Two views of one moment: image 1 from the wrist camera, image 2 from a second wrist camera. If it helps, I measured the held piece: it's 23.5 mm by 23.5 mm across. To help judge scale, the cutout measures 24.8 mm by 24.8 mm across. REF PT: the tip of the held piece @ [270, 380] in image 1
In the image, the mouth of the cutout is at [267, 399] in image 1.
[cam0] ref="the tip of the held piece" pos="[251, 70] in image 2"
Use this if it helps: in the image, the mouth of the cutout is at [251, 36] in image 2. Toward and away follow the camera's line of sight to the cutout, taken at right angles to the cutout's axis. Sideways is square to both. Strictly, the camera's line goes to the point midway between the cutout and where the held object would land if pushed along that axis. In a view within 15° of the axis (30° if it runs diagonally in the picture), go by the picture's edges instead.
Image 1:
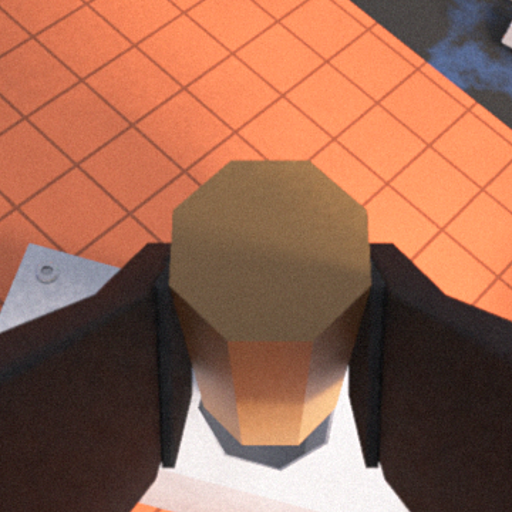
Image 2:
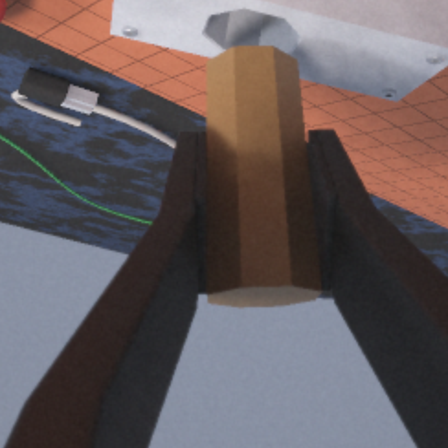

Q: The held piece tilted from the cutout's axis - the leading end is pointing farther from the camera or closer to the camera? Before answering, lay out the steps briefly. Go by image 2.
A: If it were straight, the held piece would be seen about 64° from end-on
It's seen about 59° from end-on
Its back end leans 64 - 59 = 5° closer to the camera, so its leading end points farther from the camera
Answer: Farther
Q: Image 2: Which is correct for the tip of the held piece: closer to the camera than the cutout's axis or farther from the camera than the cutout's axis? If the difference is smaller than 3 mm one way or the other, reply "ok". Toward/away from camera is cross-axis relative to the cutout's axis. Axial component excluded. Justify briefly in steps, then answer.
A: Image 2: leading end at [251, 70], cutout at [251, 36]
Image 1: leading end at [270, 380], cutout at [267, 399]
Let g be the gap along the axis, d the offset away from image 2's camera, and s the offset to the right in image 2
s ≈ 1.3 mm
In image 2 it looks 8.9 mm out along the axis: 0.87 g + 0.49 d = 8.9
In image 1 it looks 3.2 mm out along the axis: 0.38 g + 0.85 d - 0.36 s = 3.2
Solving: g = 10.4 mm, d = -0.3 mm
Answer: ok
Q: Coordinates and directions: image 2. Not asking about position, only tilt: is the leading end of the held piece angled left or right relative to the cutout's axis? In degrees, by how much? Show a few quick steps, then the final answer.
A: Leading end at [251, 70]
50 mm back along its center line: [261, 267]
If it were straight, that would be at [222, 268]
The difference has a component of 37.5 px right
At about 4.54 px/mm, that's 37.5 / 4.54 = 8.3 mm
Its back end leans asin(8.3 / 50) = 10° that way, so its leading end points left
Answer: 10° left
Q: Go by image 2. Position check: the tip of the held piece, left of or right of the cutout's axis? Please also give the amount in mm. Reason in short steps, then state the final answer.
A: Leading end at [251, 70], cutout at [251, 36]
Gap along the axis ≈ 10.3 mm
Pushed straight in, it lands at [256, 36]
Its miss has a component of 4.9 px right
Scale that way ≈ 3.67 px/mm
Offset = 4.9 / 3.67 = 1.3 mm
Answer: 1.3 mm right
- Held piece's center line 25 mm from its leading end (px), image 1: [270, 334]
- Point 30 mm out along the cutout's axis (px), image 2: [235, 140]
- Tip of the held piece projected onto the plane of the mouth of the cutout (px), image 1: [261, 399]
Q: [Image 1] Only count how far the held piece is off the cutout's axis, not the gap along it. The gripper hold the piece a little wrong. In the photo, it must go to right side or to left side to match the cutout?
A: Right side
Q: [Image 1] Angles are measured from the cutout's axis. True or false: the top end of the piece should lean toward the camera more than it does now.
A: False
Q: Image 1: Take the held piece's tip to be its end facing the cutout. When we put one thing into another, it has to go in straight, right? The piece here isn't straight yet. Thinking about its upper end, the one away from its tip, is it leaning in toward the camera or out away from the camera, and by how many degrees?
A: In toward the camera, 9 degrees.
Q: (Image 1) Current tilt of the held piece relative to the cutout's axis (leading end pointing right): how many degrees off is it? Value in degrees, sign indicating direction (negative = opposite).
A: 7
